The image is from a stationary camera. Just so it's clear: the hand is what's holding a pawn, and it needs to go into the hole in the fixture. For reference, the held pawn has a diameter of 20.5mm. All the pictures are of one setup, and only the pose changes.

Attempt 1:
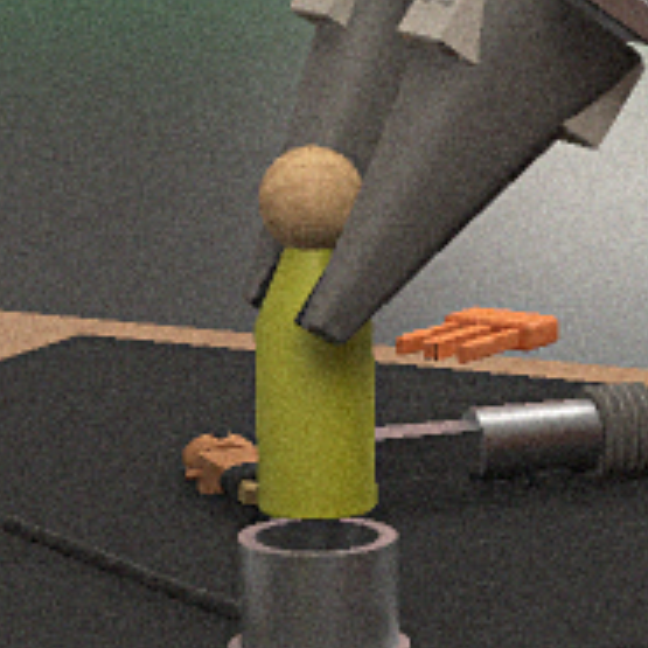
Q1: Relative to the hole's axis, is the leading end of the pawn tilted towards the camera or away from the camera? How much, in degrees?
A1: 0°

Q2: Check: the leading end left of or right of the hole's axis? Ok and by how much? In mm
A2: 0.0 mm
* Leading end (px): (316, 507)
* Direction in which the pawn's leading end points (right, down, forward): [0.02, 0.99, 0.15]

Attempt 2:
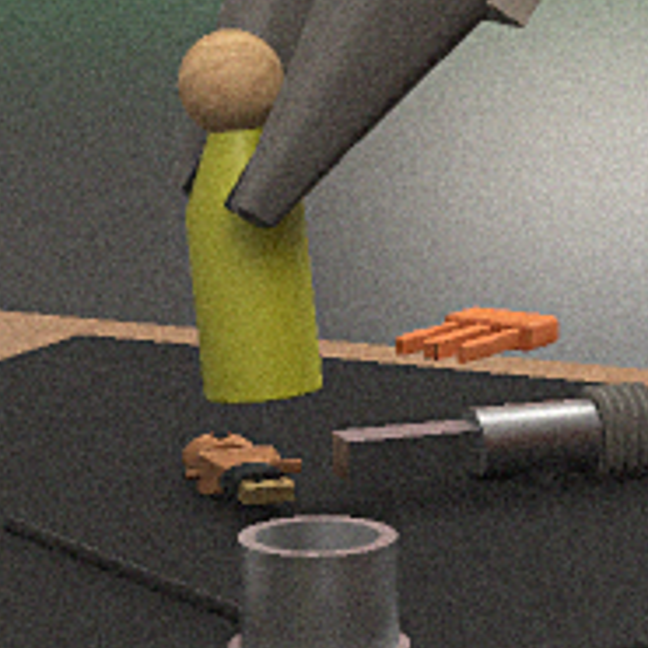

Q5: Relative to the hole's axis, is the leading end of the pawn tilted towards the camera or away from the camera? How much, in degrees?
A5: Towards, 2°

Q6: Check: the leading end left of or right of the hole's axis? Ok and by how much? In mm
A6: Left, 8.9 mm
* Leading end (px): (263, 393)
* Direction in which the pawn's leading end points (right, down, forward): [0.10, 0.99, 0.11]

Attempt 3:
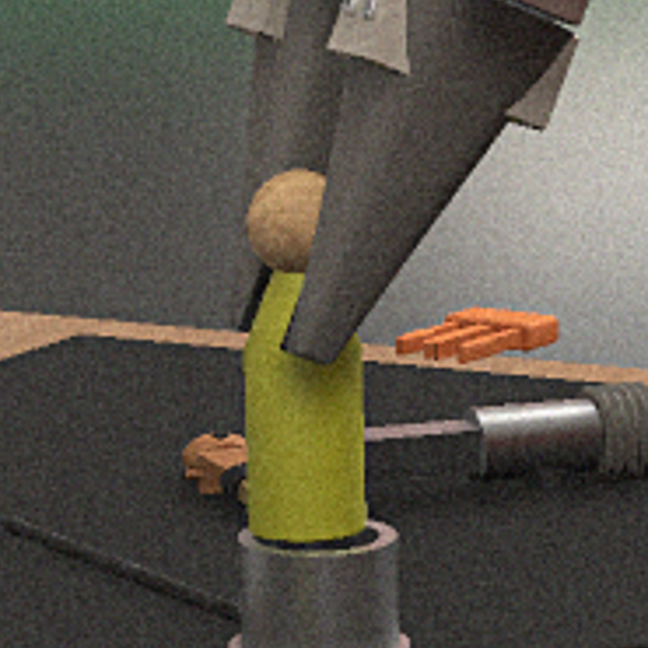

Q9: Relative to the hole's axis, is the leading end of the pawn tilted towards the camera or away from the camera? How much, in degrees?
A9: Towards, 1°

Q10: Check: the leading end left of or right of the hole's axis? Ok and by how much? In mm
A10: Left, 1.8 mm
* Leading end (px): (306, 529)
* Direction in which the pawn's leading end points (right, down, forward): [0.02, 0.99, 0.14]

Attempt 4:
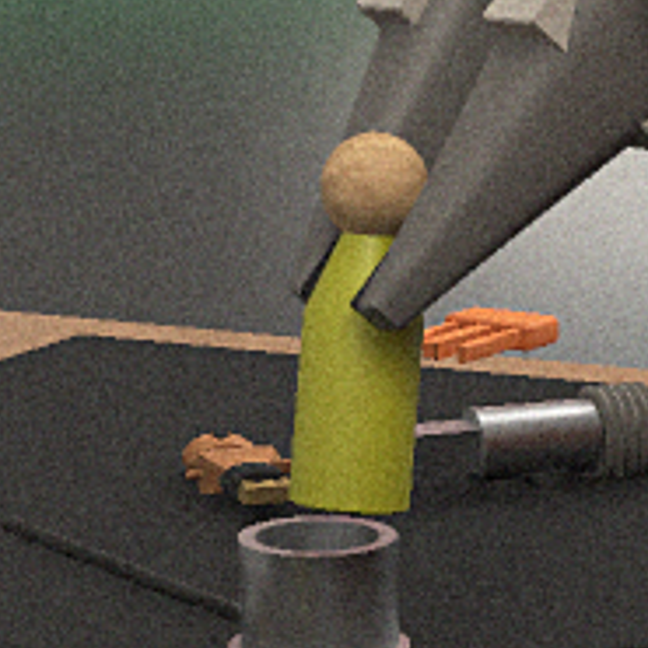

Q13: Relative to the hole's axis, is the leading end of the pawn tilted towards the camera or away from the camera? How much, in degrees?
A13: Towards, 5°

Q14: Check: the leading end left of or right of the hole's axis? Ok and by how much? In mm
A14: Right, 5.5 mm
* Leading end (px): (348, 505)
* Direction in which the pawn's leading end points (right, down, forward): [-0.08, 1.00, 0.06]

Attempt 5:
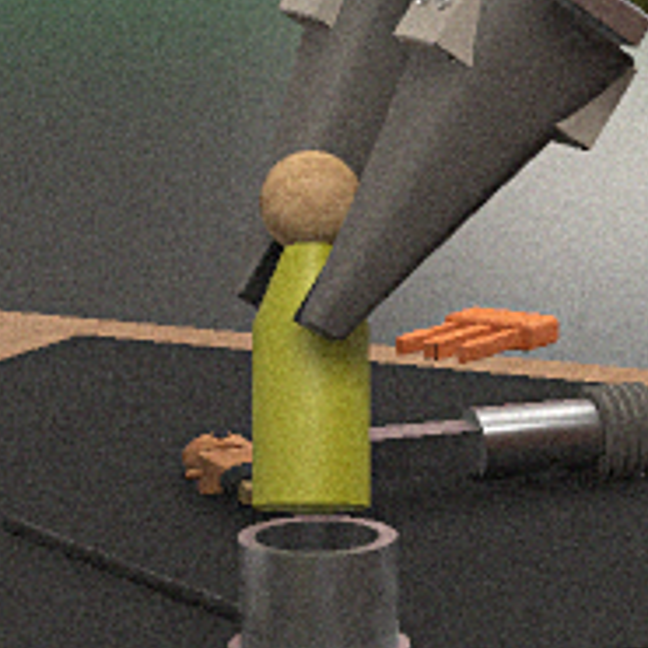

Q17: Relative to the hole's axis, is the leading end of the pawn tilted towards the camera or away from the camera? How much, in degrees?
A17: Towards, 18°

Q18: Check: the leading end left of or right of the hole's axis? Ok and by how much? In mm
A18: Left, 1.2 mm
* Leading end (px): (310, 509)
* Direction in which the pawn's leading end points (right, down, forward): [0.00, 0.99, -0.16]

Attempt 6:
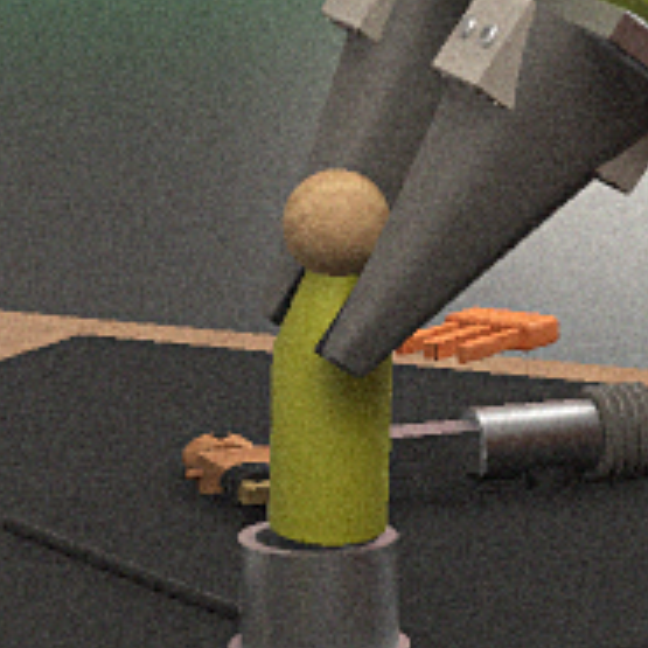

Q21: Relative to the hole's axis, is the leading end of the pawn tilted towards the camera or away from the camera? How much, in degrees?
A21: Away, 5°

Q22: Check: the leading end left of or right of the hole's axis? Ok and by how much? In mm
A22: Right, 1.8 mm
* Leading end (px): (327, 526)
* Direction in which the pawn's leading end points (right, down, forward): [-0.03, 0.97, 0.24]

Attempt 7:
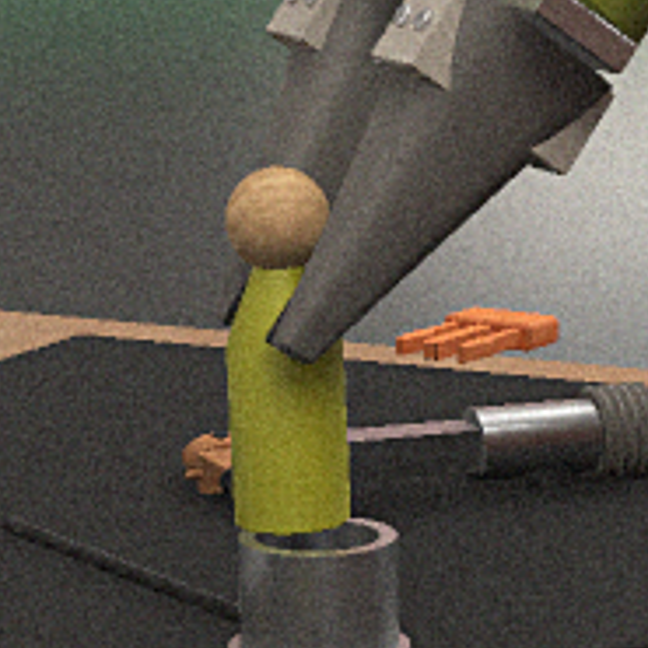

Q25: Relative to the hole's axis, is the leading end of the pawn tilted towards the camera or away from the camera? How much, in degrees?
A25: Away, 1°

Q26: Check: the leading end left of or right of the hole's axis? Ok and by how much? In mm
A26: Left, 4.2 mm
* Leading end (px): (293, 520)
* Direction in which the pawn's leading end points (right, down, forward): [0.05, 0.98, 0.17]

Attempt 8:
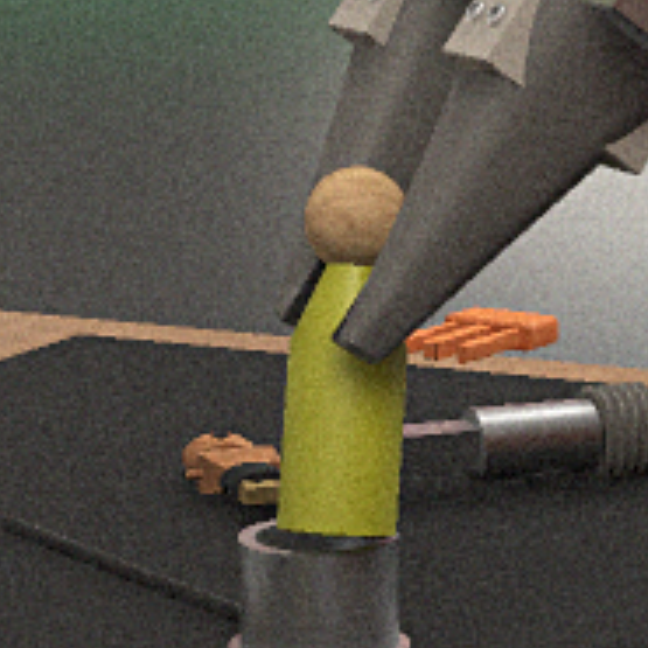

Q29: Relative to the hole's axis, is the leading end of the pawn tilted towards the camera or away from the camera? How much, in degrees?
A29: Towards, 11°

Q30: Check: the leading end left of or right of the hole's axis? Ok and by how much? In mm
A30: Right, 3.2 mm
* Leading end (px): (335, 533)
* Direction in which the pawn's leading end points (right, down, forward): [-0.07, 1.00, -0.04]
